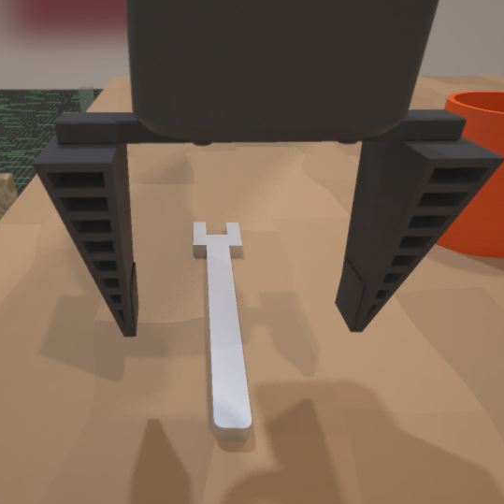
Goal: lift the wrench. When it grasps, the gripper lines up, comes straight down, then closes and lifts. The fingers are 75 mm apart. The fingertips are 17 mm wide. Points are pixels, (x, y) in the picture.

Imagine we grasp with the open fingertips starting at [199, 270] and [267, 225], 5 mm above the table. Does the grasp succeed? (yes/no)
no
